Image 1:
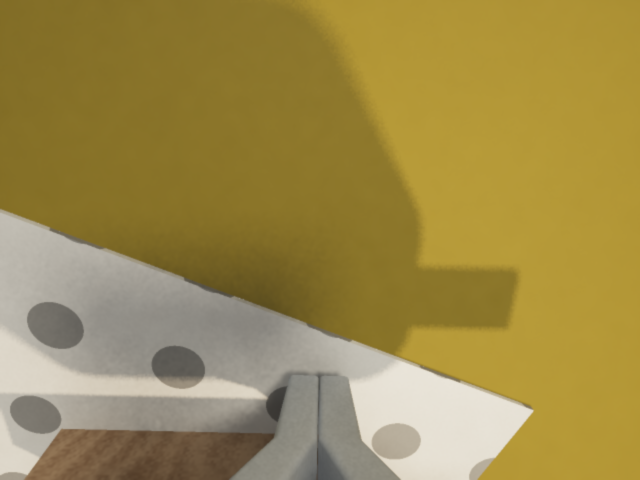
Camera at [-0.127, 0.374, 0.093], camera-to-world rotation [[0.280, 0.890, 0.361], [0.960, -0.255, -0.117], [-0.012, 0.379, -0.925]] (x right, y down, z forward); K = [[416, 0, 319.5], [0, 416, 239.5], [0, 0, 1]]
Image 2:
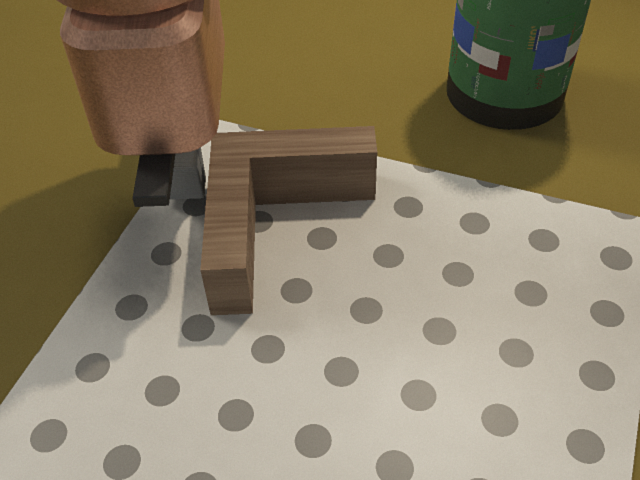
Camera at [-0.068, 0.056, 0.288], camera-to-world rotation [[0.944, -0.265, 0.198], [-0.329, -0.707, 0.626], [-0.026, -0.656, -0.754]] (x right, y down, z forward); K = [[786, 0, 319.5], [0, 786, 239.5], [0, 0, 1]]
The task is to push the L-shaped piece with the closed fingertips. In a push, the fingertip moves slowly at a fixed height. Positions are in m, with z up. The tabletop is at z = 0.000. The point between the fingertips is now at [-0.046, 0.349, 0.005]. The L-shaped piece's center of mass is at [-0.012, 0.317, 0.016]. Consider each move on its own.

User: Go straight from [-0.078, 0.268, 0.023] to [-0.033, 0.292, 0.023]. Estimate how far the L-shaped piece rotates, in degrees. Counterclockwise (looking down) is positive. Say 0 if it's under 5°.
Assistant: 20

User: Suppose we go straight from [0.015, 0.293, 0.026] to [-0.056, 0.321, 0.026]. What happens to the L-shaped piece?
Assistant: It slides, and turns clockwise by about 20° (seen from above).

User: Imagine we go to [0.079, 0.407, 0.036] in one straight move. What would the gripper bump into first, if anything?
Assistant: The L-shaped piece

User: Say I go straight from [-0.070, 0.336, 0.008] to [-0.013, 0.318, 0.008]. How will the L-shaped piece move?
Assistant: It slides along with almost no turn.

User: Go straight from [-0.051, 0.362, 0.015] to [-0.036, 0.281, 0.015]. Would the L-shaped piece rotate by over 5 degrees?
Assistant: Yes

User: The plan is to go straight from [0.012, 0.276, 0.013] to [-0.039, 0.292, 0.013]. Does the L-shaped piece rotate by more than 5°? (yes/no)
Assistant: yes

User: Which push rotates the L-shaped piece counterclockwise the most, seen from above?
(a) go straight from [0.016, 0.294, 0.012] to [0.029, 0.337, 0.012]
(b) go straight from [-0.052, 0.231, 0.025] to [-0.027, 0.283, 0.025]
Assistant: (a)

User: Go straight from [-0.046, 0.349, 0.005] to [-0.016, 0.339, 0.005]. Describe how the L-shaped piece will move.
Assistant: It slides, and turns clockwise by about 10° (seen from above).

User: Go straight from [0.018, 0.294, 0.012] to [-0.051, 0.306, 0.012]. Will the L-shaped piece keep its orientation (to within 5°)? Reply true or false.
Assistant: false

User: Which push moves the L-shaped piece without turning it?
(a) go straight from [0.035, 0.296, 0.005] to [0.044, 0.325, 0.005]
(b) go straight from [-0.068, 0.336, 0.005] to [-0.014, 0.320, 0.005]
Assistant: (b)
